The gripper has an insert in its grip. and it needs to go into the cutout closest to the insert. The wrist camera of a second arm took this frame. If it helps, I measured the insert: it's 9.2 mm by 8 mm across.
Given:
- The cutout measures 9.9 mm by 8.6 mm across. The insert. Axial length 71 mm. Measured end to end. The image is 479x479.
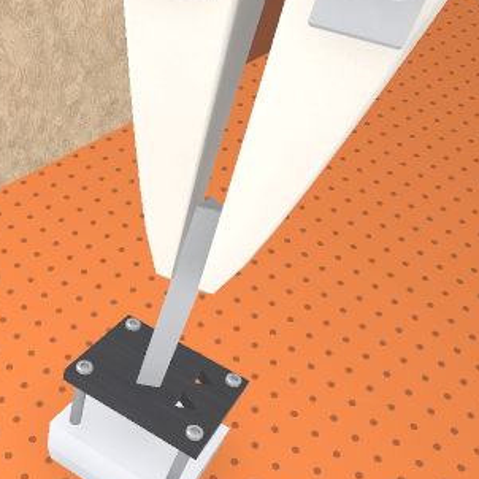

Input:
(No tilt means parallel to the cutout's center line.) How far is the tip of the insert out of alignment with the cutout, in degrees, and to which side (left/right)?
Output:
2 degrees, left
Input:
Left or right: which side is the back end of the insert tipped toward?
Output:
Right
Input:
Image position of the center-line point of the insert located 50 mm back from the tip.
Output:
(188, 270)
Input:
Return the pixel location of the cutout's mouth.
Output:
(143, 378)
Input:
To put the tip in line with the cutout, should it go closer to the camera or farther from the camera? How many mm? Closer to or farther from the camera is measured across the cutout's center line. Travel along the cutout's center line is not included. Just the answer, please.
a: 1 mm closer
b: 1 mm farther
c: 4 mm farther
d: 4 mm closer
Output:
c
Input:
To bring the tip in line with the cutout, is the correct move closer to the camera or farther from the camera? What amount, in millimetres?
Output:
Farther, 4 mm
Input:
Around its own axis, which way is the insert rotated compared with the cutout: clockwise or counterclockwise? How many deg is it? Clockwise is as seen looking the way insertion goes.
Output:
0 degrees
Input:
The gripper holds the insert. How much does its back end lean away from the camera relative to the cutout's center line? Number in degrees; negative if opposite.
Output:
-4
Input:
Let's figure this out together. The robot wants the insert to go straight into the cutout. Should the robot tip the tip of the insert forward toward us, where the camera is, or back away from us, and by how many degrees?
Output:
Forward toward us, 4 degrees.
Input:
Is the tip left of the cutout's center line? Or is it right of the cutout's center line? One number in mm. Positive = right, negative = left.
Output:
2
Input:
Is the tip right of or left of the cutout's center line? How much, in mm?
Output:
Right, 2 mm
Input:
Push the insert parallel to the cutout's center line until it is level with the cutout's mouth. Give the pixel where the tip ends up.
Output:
(145, 386)
